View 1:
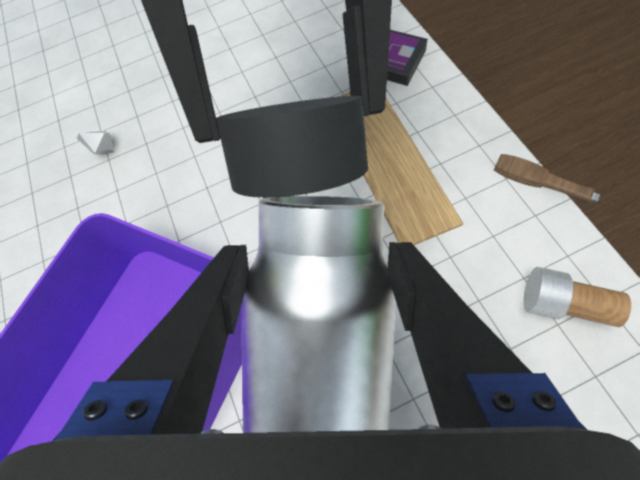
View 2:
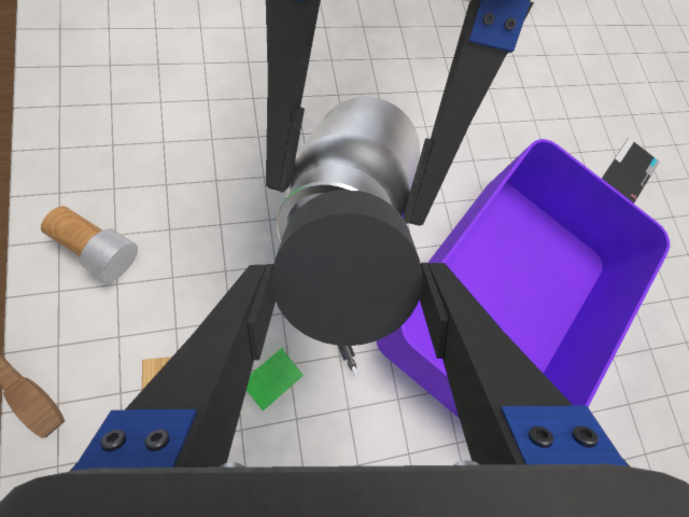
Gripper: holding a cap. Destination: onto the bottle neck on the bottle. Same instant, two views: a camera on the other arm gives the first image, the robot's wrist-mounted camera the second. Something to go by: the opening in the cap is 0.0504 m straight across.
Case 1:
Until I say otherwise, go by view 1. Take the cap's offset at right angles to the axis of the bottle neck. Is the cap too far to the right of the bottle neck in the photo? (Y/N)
N
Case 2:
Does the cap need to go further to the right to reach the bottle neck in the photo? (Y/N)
Y
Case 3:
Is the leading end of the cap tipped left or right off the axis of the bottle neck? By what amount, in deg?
9° right
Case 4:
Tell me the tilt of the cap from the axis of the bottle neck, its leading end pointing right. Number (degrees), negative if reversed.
9
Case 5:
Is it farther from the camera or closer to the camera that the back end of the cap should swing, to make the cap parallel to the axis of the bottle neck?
farther
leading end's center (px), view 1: [300, 176]
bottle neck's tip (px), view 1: [321, 200]
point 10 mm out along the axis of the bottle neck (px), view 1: [322, 174]
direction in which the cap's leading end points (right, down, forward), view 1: [0.13, 0.92, 0.37]
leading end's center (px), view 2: [346, 252]
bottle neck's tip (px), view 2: [331, 235]
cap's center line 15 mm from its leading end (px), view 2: [347, 269]
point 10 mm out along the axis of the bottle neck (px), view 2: [325, 248]
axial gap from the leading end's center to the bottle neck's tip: 9.0 mm
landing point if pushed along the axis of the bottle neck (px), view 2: [351, 240]
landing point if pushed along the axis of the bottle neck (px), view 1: [299, 199]
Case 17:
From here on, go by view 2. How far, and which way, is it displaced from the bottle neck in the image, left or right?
8.5 mm right
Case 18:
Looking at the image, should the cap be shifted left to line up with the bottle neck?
Yes
